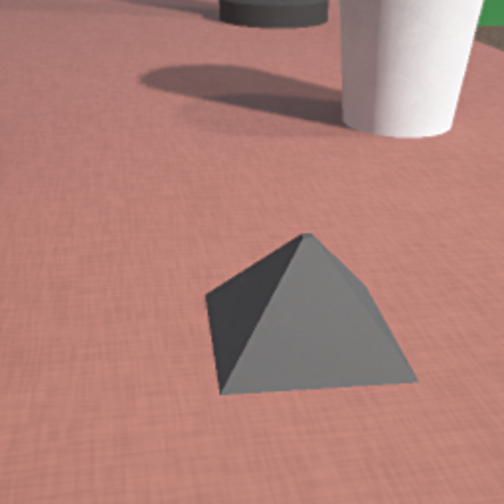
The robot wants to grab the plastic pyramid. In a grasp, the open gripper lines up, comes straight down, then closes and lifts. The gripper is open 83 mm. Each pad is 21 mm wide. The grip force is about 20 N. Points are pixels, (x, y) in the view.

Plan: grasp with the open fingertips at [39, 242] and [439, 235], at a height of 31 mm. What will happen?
The fingers miss it, and close on air.
